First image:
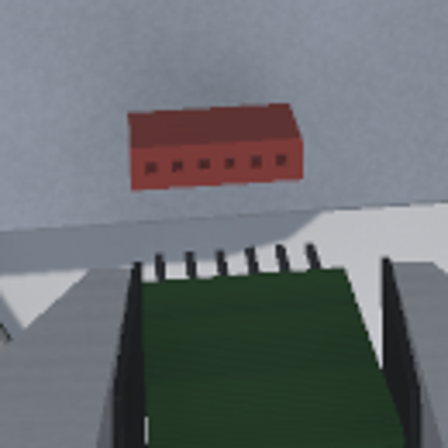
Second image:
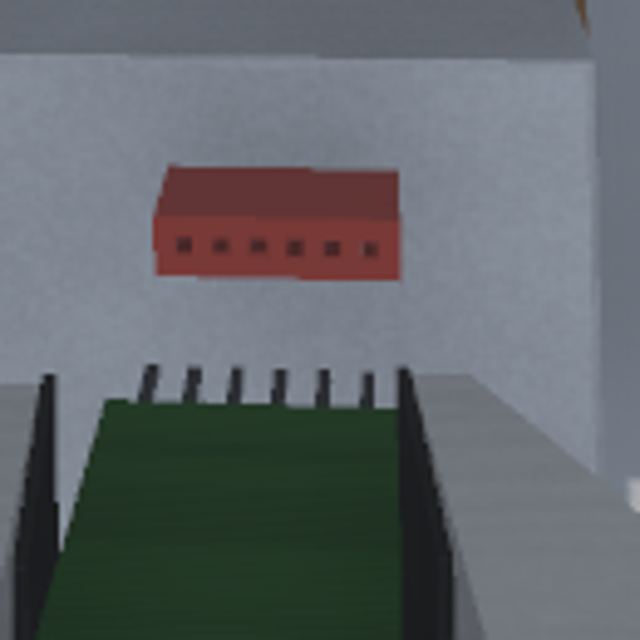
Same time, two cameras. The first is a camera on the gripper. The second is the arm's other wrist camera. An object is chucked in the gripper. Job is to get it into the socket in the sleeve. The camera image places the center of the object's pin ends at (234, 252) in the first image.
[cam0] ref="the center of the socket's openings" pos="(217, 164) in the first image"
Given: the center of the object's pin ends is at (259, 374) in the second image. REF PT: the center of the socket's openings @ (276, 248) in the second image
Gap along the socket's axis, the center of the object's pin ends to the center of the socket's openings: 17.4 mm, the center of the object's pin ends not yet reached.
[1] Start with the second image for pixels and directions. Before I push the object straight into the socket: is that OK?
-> Yes. It's lined up and straight, so push it straight in.
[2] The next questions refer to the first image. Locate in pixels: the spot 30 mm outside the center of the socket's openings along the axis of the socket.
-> (251, 336)
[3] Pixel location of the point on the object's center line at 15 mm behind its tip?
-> (255, 354)
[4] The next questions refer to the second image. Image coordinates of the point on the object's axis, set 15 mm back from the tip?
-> (240, 517)
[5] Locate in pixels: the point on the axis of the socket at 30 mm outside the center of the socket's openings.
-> (243, 491)
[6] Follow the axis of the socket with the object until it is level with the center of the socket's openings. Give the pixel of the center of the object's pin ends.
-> (276, 248)
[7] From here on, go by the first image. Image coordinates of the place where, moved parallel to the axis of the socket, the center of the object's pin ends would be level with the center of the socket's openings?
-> (216, 164)
